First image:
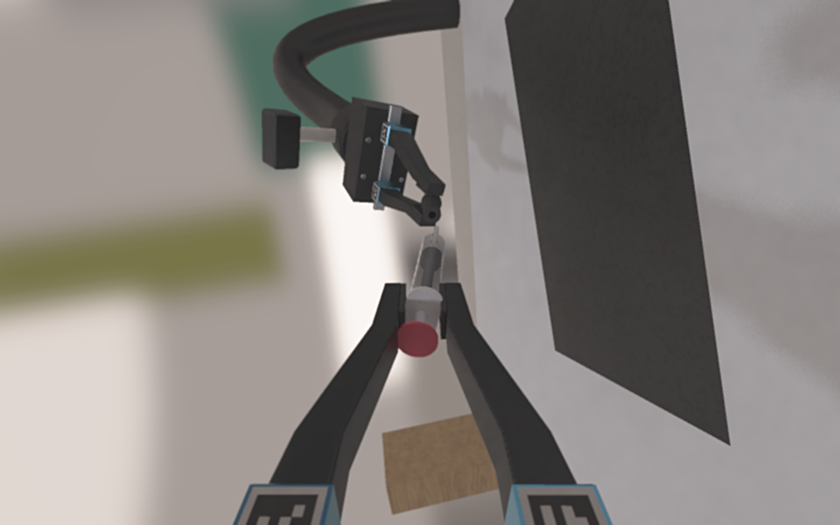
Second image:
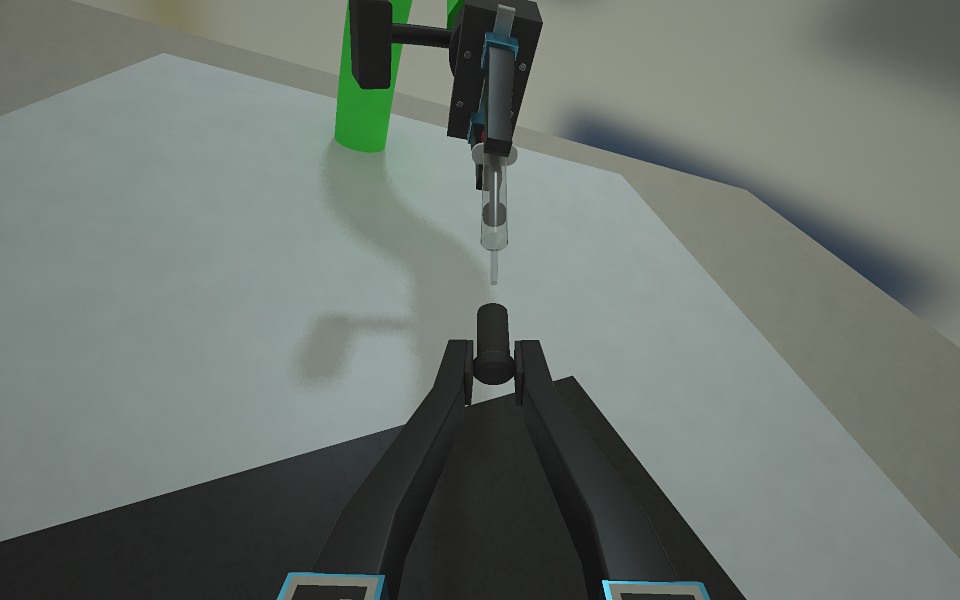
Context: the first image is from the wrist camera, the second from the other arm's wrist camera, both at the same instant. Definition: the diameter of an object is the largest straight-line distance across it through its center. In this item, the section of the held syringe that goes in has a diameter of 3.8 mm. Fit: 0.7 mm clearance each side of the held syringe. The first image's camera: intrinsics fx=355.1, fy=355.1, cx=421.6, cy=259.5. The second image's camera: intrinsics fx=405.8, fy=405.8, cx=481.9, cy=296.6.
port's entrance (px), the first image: [432, 215]
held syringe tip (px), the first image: [436, 227]
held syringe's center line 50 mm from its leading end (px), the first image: [429, 265]
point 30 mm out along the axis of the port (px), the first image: [433, 232]
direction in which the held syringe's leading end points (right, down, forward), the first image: [0.10, -0.46, 0.88]
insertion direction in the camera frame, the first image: [0.00, -0.46, 0.89]
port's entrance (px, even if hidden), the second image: [492, 312]
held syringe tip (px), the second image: [494, 283]
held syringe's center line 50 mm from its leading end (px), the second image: [494, 205]
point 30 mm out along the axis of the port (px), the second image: [491, 260]
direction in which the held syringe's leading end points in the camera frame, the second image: [-0.02, 0.82, -0.58]
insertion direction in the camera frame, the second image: [0.00, 0.76, -0.65]
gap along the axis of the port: 18.4 mm
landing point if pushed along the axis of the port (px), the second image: [495, 316]
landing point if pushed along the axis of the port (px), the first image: [435, 217]

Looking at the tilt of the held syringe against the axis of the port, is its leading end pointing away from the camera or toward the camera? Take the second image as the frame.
away

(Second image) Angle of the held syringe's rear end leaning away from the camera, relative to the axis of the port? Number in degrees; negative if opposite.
-6

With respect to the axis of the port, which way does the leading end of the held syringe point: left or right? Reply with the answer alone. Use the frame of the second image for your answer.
left

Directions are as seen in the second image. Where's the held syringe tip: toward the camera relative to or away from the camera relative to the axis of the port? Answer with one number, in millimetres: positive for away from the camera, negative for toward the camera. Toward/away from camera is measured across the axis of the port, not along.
+2.7

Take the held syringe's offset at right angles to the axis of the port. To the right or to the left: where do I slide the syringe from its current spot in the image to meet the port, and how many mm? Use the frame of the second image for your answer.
To the left, 1.1 mm

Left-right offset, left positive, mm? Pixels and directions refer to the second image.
-1.1 mm
